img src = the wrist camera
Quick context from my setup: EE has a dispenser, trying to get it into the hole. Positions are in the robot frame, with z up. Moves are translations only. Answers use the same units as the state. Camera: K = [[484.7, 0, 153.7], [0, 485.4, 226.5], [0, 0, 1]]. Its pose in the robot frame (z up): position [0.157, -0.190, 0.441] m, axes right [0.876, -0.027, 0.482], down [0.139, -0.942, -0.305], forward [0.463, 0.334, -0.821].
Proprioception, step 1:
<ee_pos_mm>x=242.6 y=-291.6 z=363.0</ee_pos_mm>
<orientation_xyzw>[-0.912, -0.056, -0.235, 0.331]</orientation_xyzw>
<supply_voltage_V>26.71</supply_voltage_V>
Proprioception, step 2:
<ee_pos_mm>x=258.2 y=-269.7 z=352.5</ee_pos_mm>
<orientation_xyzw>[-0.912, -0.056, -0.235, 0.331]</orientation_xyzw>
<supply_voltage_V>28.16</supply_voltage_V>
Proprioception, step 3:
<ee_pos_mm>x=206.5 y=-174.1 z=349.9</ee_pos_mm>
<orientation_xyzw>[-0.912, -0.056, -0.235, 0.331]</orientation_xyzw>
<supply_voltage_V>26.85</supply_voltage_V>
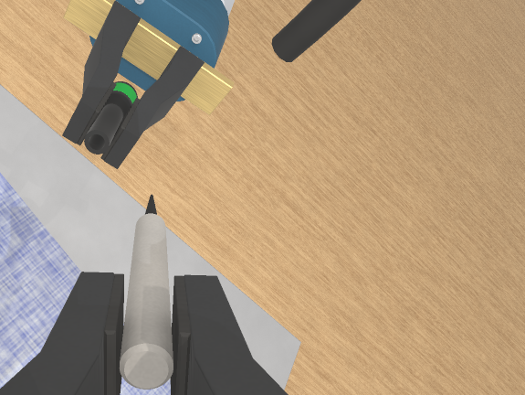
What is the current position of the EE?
x=206.5 y=-174.1 z=349.9
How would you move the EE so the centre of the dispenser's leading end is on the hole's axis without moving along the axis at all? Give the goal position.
x=180.2 y=-157.5 z=353.0
